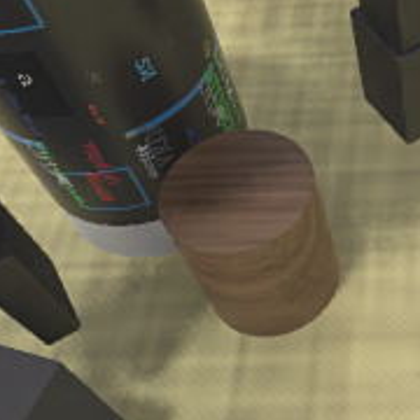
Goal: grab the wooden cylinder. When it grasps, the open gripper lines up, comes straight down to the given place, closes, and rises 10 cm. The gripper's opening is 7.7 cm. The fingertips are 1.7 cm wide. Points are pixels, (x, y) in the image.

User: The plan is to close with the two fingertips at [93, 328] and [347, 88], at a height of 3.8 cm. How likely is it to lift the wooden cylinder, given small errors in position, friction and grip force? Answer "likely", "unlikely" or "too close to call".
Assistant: too close to call
